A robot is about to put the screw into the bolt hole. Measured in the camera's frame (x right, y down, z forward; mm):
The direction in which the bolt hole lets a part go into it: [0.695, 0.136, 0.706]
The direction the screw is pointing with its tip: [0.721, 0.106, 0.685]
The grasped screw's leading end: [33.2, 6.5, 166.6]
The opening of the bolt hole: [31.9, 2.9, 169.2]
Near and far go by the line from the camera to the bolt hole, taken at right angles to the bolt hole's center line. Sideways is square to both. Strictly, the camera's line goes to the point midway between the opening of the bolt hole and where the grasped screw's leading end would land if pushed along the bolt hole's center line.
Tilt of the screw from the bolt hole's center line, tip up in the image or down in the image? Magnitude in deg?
Up, 2°

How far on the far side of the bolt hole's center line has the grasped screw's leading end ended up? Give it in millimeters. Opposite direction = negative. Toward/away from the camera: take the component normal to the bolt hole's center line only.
-3.3

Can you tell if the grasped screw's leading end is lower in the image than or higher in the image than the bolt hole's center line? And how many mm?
Lower, 3.3 mm

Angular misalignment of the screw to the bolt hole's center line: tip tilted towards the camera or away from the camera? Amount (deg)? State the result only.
Towards, 2°
